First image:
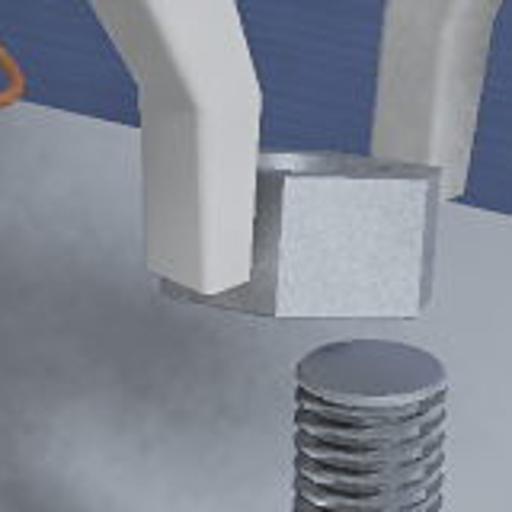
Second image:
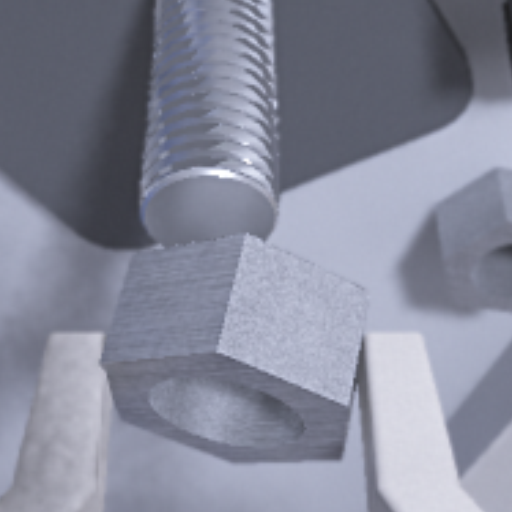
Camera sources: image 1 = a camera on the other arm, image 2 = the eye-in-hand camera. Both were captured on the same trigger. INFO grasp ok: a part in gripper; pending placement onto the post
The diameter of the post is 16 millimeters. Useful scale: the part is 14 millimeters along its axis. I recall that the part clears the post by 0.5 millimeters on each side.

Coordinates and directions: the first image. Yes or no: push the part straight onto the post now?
No. Swing the part's tail end 3° to the left and 14° nearer to the camera, pivoting on its leading end. Move the part 8 mm to the right. Then push it straight on.
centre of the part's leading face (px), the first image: (298, 298)
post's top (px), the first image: (371, 367)
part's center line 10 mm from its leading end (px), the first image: (304, 199)
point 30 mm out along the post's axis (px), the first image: (379, 83)
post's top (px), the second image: (209, 219)
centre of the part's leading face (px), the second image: (252, 304)
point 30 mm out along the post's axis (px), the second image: (205, 461)
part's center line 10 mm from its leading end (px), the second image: (233, 384)
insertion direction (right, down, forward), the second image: [0.00, -0.84, 0.54]
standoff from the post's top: 7 mm
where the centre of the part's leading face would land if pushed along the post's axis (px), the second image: (251, 252)
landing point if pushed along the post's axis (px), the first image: (297, 364)
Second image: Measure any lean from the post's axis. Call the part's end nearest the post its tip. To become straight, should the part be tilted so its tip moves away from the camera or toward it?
It should be tilted so its tip moves away from the camera.
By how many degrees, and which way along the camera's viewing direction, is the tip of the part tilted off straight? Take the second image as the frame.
7° toward the camera
